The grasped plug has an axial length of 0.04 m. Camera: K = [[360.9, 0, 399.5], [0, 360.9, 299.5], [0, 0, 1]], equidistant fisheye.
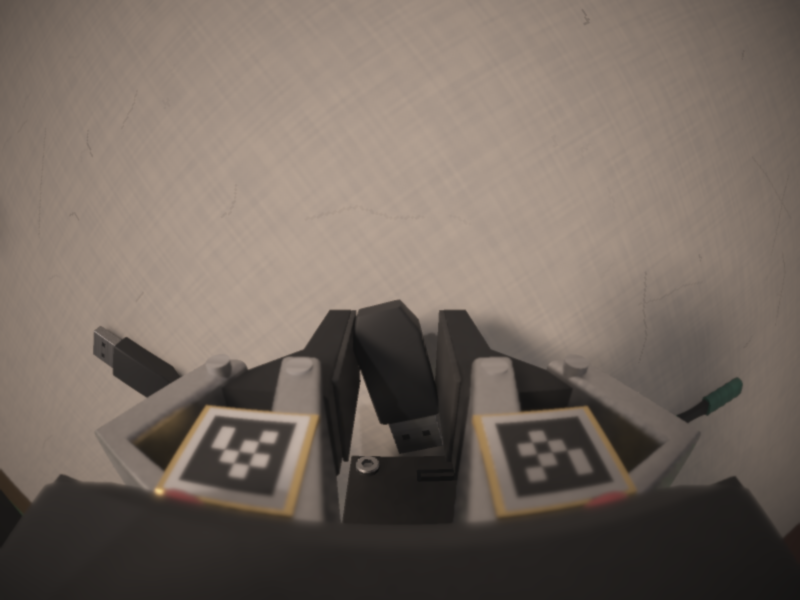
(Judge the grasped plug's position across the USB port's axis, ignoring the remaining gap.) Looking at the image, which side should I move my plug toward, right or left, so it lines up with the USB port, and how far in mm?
Right, 5.4 mm
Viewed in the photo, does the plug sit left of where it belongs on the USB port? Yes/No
Yes
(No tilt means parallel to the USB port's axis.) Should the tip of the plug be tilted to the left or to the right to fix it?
The tip should be tilted to the left.
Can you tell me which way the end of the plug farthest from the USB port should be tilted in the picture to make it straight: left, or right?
Right
